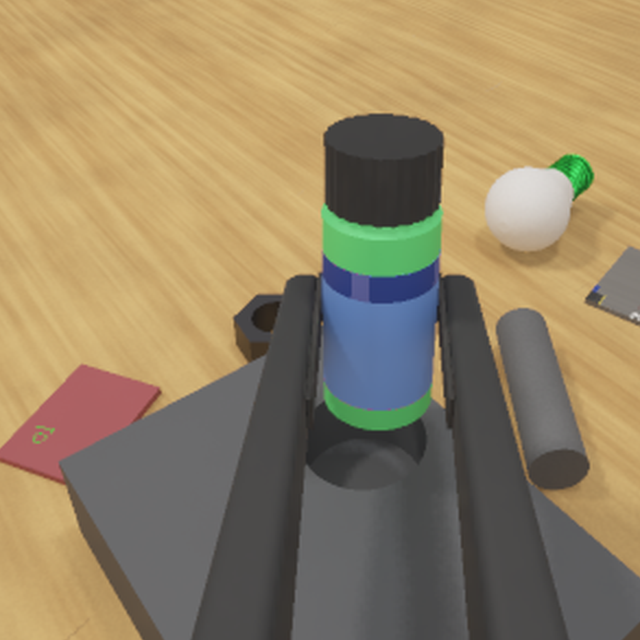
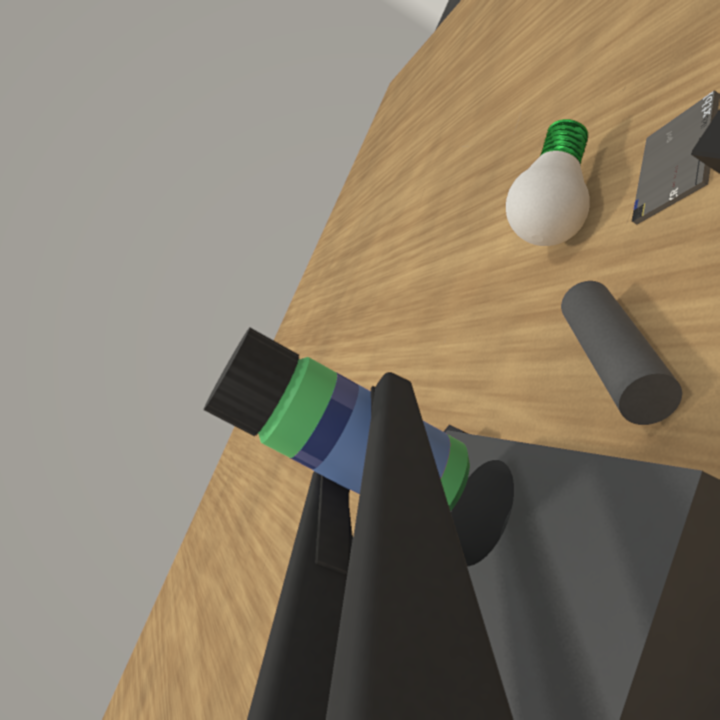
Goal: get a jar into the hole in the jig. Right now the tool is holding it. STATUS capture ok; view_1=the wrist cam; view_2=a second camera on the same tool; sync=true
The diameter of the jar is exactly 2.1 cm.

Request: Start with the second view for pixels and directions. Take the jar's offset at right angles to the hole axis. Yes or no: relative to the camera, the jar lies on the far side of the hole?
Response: No
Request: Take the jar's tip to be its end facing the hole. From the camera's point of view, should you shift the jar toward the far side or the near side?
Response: The far side
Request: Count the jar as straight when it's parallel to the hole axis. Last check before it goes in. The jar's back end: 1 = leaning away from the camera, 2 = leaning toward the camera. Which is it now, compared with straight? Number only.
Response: 1
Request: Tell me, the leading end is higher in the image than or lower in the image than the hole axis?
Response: Higher
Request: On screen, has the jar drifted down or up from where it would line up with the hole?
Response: Up
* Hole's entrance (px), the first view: (363, 437)
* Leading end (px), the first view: (377, 400)
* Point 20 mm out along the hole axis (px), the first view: (362, 365)
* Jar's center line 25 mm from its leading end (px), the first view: (380, 294)
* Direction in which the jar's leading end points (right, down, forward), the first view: [-0.02, 0.89, 0.46]
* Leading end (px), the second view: (447, 487)
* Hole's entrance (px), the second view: (479, 511)
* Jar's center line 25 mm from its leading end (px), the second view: (353, 436)
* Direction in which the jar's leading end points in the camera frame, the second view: [0.85, 0.48, 0.20]
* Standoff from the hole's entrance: 0.0108 m
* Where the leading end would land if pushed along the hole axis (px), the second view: (486, 504)
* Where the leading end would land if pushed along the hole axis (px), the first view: (377, 437)
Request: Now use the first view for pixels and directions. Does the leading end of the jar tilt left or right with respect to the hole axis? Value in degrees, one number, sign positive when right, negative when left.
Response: -1
